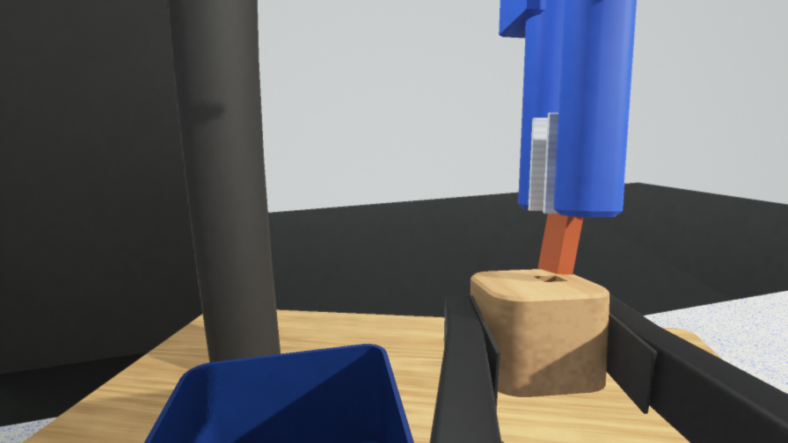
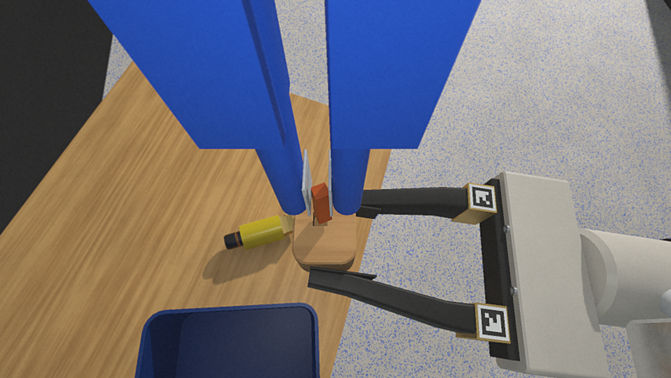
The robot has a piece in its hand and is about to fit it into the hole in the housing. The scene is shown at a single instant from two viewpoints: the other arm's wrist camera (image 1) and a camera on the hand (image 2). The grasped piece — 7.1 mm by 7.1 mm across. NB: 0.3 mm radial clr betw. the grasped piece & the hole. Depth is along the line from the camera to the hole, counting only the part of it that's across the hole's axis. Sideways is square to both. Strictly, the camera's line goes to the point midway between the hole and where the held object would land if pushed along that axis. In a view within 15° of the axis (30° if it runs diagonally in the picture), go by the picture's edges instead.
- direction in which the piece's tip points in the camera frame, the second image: [0.01, 0.55, 0.84]
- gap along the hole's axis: 2.6 mm
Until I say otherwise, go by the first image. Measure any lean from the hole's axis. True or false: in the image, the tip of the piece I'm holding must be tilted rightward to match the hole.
True
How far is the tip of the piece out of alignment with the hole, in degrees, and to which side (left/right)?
8 degrees, left
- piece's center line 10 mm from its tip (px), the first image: x=560, y=239
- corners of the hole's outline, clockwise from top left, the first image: x=533, y=276, x=555, y=275, x=568, y=281, x=544, y=282
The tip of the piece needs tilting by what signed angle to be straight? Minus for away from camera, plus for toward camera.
-5°
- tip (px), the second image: x=323, y=216
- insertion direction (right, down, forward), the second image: [0.00, 0.40, 0.92]
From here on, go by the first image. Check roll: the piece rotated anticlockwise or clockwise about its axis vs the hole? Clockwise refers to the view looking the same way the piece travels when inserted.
anticlockwise
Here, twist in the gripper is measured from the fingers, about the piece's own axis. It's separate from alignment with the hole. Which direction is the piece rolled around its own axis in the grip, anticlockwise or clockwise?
anticlockwise
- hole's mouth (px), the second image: x=320, y=219
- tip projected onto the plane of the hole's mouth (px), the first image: x=554, y=279
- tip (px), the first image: x=554, y=271
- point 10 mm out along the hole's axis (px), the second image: x=319, y=212
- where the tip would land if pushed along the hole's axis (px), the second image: x=323, y=217
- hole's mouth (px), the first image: x=550, y=278
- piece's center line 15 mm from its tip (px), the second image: x=321, y=201
